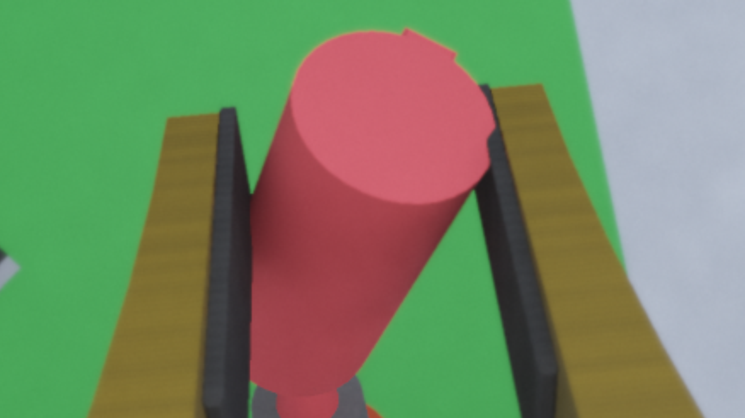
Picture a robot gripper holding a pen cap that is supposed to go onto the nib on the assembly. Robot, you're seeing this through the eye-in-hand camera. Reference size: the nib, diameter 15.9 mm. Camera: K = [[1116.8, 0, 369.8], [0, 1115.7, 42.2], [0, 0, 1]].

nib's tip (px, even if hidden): (300, 359)
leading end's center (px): (294, 318)
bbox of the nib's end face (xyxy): [281, 344, 320, 376]
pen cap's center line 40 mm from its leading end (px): (391, 119)
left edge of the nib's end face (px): (281, 363)
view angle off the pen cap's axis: 30°
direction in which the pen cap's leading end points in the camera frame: [-0.27, 0.64, 0.72]
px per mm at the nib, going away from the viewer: 6.7
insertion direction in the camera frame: [0.06, 0.80, 0.60]
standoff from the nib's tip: 8.1 mm
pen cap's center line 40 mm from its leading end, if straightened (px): (252, 47)
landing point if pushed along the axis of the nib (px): (301, 361)

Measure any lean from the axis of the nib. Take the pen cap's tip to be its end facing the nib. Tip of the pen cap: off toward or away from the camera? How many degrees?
Away, 15°

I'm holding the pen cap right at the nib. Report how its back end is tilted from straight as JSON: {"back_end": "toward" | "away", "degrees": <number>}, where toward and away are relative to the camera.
{"back_end": "toward", "degrees": 15}

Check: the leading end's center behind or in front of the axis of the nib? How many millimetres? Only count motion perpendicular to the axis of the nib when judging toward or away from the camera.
in front, 0.2 mm

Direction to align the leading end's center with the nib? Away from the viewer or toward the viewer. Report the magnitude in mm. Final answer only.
away, 0.2 mm

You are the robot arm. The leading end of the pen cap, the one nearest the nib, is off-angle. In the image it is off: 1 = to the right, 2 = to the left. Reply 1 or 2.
2

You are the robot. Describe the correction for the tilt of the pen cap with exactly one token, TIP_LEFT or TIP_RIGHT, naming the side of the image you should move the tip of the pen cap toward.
TIP_RIGHT
